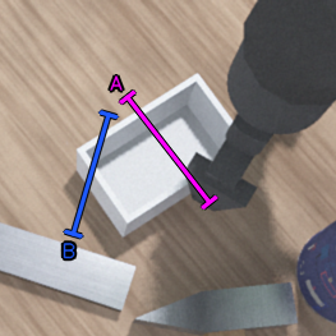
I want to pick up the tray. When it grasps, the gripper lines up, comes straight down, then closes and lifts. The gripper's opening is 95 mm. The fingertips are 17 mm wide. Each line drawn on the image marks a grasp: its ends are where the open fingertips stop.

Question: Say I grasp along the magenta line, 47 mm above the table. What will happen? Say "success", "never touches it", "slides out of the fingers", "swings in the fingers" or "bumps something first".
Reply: success
